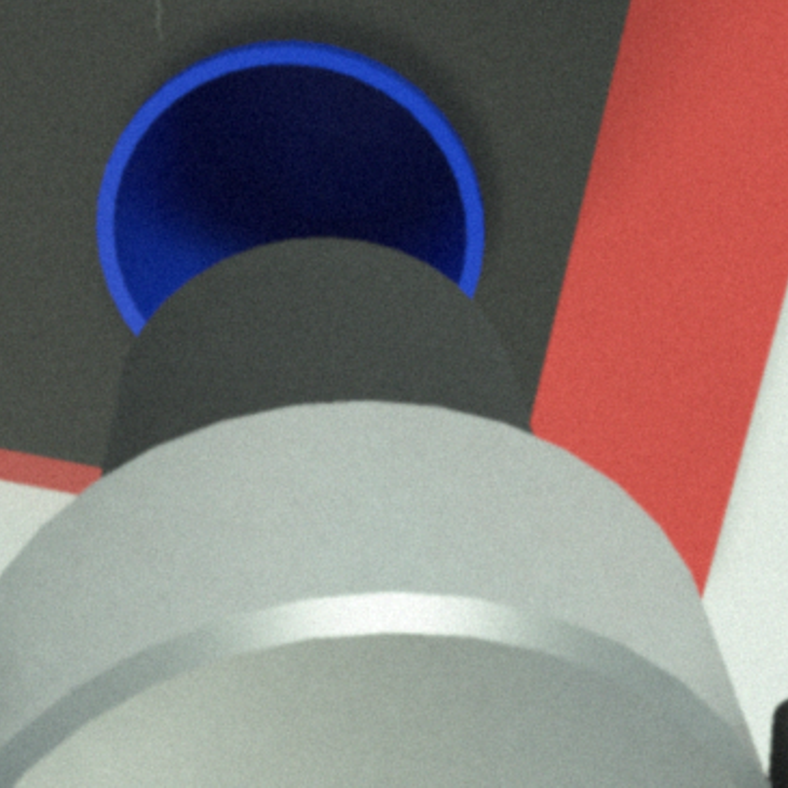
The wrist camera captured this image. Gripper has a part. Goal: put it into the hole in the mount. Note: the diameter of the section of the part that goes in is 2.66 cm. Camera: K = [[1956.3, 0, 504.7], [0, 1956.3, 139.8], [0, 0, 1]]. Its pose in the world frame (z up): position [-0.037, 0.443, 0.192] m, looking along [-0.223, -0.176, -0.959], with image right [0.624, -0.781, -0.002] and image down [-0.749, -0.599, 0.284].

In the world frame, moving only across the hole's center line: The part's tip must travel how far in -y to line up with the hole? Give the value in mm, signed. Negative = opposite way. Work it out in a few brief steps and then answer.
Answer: Move right ≈ -5.0 mm, along [0.39, -0.92, 0.00]
Move away from the camera ≈ -0.1 mm, along [-0.92, -0.39, 0.00]
y: -5.0 × -0.92 + -0.1 × -0.39 = 4.6 mm
So: -4.6
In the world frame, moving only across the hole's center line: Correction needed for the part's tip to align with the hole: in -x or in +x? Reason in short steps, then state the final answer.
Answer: Move right ≈ -5.0 mm, along [0.39, -0.92, 0.00]
Move away from the camera ≈ -0.1 mm, along [-0.92, -0.39, 0.00]
x: -5.0 × 0.39 + -0.1 × -0.92 = -1.9 mm
So: -x
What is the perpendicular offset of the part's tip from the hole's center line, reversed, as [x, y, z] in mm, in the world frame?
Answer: [-1.8, 4.7, 0.0]
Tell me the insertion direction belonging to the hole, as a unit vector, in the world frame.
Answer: [0.00, 0.00, -1.00]
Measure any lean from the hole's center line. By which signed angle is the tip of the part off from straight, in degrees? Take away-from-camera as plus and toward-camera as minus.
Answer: -5°
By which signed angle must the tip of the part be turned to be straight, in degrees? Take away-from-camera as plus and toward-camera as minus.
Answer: +5°
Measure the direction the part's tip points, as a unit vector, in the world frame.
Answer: [0.01, 0.18, -0.98]
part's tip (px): (316, 417)
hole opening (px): (290, 235)
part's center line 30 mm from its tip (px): (343, 744)
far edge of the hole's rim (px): (248, 391)
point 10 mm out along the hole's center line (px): (275, 281)
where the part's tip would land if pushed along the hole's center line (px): (353, 253)
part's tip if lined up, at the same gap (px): (238, 394)
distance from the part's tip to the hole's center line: 5.0 mm
